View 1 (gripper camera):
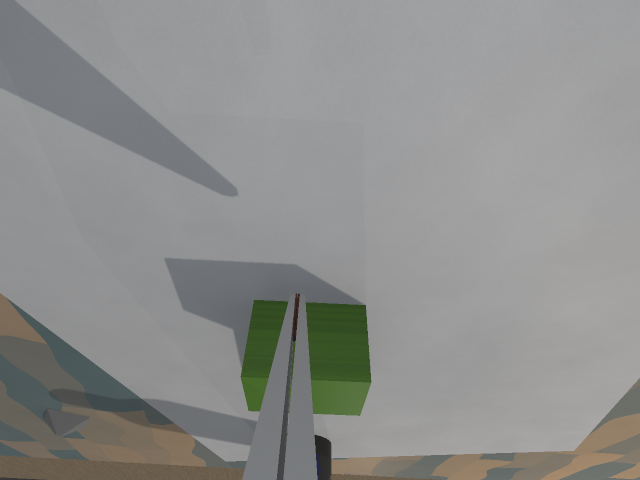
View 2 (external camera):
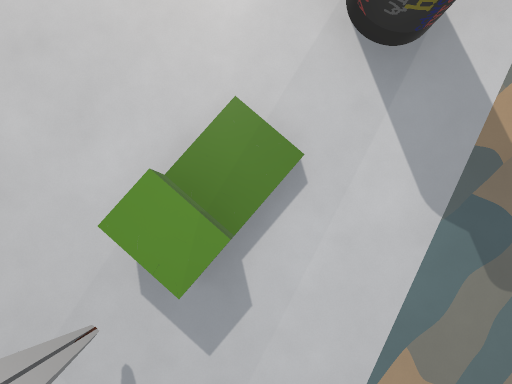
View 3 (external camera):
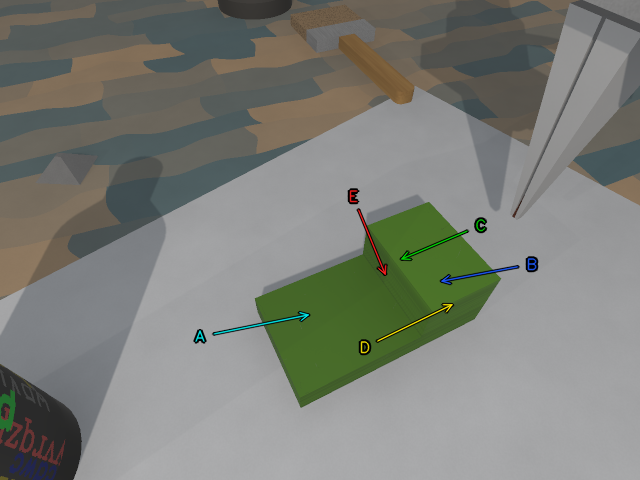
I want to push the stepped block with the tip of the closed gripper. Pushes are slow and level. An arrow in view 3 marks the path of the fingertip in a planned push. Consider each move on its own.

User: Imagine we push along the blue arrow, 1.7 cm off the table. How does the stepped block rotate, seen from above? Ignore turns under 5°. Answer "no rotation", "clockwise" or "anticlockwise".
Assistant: no rotation

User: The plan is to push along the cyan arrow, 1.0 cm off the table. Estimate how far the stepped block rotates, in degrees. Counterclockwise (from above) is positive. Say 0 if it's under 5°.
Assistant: 0
